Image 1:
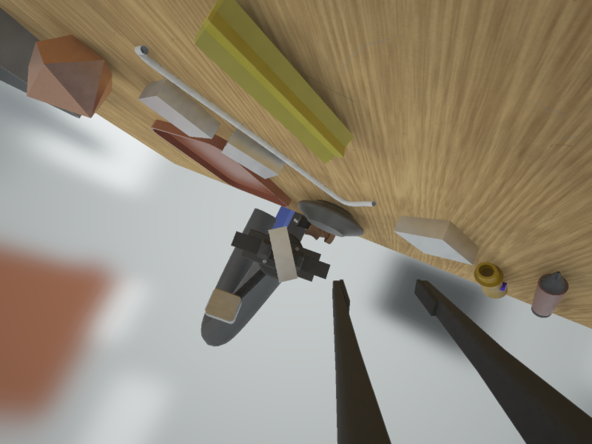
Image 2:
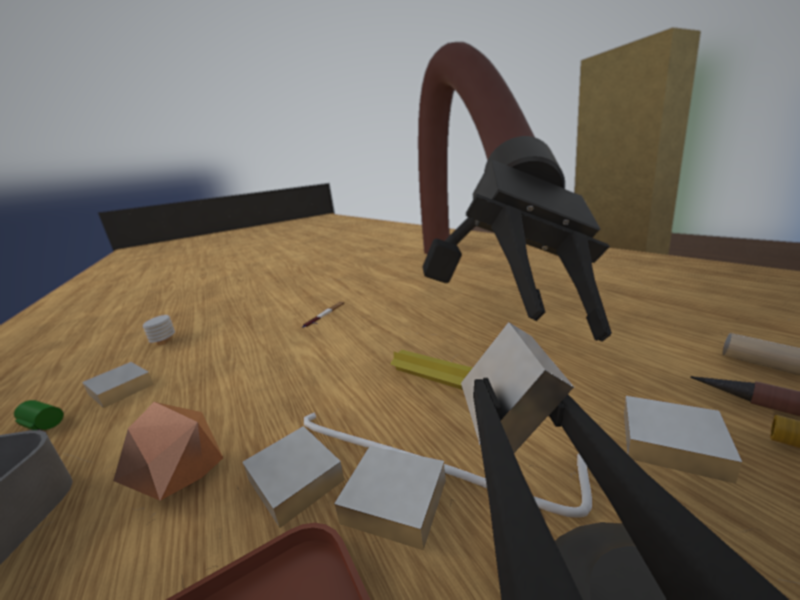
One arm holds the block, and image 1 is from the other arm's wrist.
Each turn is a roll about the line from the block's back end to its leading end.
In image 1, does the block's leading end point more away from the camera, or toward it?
toward
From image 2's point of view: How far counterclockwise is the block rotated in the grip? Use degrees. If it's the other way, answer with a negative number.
-32
